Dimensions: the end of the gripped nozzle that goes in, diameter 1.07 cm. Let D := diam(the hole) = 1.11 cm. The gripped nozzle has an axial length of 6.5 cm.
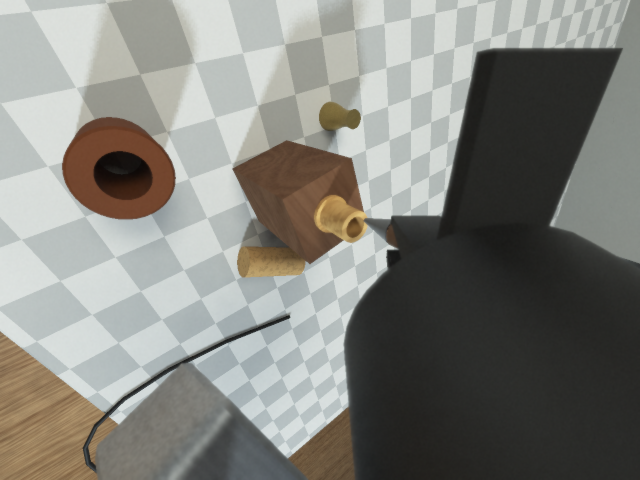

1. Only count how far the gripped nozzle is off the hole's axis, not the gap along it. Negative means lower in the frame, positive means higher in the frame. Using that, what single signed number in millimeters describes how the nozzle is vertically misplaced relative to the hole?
+5.2 mm
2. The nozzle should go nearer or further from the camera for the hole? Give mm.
Further, 3.6 mm.
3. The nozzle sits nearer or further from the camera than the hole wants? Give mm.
Nearer, 3.6 mm.
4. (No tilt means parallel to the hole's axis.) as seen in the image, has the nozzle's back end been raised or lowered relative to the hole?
it's been raised.
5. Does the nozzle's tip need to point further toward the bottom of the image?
No
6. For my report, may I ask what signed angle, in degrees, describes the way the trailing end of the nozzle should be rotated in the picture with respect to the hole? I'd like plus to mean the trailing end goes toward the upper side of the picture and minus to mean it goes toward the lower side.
-3°
